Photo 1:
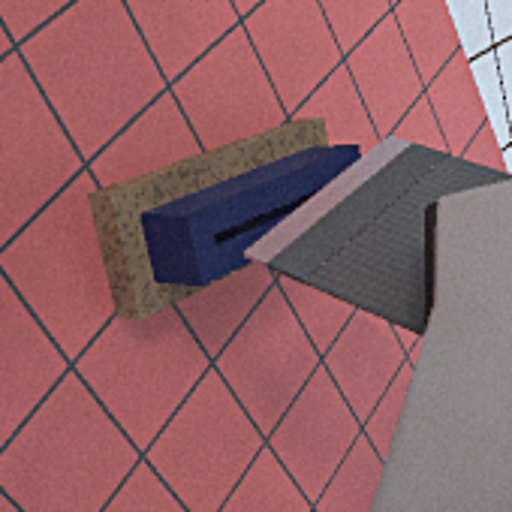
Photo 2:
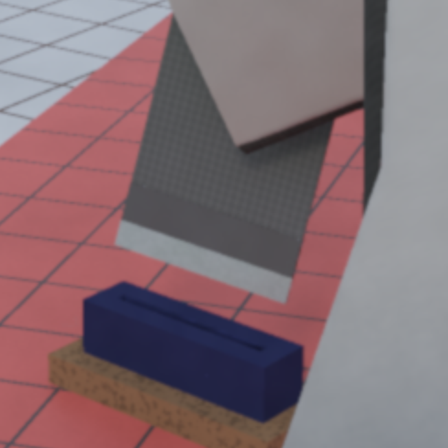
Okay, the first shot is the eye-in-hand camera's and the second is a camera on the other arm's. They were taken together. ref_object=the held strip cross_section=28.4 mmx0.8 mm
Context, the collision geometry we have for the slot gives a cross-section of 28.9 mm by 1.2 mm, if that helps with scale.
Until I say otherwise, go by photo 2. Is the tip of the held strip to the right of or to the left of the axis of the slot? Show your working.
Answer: Tip at (199, 273), slot at (190, 322)
Gap along the axis ≈ 11.0 mm
Pushed straight in, it lands at (199, 339)
Its miss has a component of 9.0 px to the right
Scale that way ≈ 6.55 px/mm
Offset = 9.0 / 6.55 = 1.4 mm
Final answer: right

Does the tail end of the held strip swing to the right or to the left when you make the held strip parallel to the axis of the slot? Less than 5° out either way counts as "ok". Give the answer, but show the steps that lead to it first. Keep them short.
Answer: Tip at (199, 273)
20 mm back along its center line: (232, 146)
If it were straight, that would be at (200, 148)
The difference has a component of 32.2 px to the right
At about 6.8 px/mm, that's 32.2 / 6.8 = 4.7 mm
Its tail end leans asin(4.7 / 20) = 14° that way, so its tip points to the left
Final answer: left

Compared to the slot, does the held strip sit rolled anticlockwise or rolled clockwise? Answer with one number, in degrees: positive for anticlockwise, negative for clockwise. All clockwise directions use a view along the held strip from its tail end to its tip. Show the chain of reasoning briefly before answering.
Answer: Across its tip, its midline runs from (118, 245) to (283, 302)
Matched to the slot, that would run from (133, 242) to (270, 306)
So it's rolled about 17° anticlockwise
Final answer: +17

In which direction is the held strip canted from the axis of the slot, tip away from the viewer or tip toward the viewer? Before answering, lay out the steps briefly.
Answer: If it were straight, the held strip would be seen about 66° from end-on
It's seen about 74° from end-on
Its tail end leans 74 - 66 = 8° away from the viewer, so its tip points toward the viewer
Final answer: toward

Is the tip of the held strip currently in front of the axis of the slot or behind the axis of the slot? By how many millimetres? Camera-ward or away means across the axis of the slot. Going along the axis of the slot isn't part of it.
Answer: 6.2 mm in front

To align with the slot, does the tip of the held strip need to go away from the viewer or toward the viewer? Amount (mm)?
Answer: 6.2 mm away
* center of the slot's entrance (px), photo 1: (287, 208)
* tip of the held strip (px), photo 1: (321, 192)
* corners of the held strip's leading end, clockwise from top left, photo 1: (245, 250), (387, 136), (388, 141), (247, 255)
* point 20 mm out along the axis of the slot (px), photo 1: (406, 210)
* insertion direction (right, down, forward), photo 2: [-0.03, 0.95, 0.31]
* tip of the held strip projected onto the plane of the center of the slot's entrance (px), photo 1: (258, 192)

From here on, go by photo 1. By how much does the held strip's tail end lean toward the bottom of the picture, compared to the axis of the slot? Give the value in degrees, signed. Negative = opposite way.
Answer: +16

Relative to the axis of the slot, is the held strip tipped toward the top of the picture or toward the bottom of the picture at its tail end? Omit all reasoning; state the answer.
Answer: down
